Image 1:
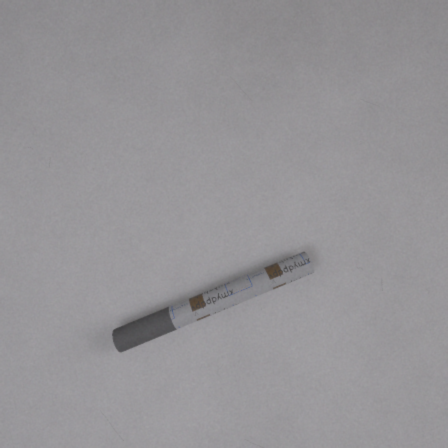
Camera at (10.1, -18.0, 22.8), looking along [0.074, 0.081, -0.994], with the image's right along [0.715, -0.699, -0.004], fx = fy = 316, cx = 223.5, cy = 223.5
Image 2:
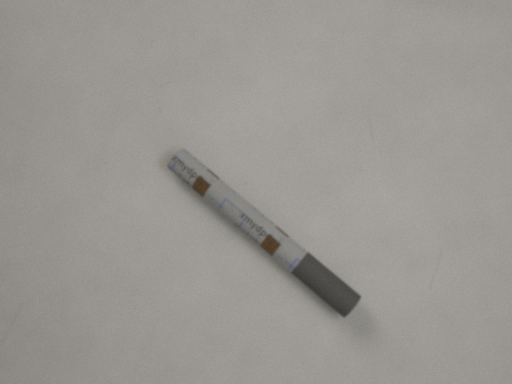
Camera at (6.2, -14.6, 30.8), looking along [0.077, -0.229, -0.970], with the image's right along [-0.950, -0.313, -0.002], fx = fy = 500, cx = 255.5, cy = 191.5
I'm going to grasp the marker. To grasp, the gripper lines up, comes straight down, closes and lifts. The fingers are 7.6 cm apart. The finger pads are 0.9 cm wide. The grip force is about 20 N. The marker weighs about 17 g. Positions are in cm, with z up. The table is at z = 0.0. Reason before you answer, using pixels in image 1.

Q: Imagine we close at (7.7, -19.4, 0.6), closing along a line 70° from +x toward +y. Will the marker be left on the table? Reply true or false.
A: Open fingertips: (192, 247) and (236, 349)
Their height above the table: 0.6 cm
Way in: clear.
The fingers overlap it by 1.0 cm from their tips.
Width at the pads: 1.5 cm
Once gripped, the pads press on it head-on.
Weight: about 17 g
Center of mass: (214, 301), 0.1 cm horizontally from the middle of where it's gripped
The pads can hold that.
Answer: false
